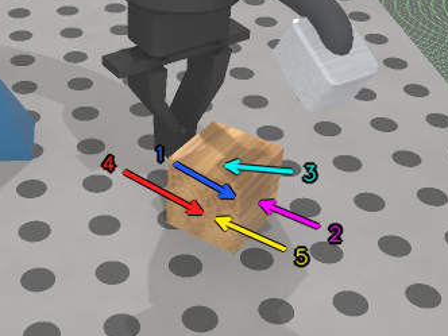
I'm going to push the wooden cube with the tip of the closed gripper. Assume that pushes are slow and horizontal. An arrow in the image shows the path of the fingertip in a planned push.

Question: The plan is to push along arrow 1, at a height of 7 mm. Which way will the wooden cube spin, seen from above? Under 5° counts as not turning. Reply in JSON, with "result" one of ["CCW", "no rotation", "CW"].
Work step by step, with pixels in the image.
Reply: The push goes from [175, 164] to [232, 196].
In the image, it goes mostly right.
The center of mass is at [223, 186]. Projected to the push's height, it's at [221, 208].
The push's line passes above the center of mass.
Pushing right, above the center of mass, turns it clockwise.
Answer: {"result": "CW"}
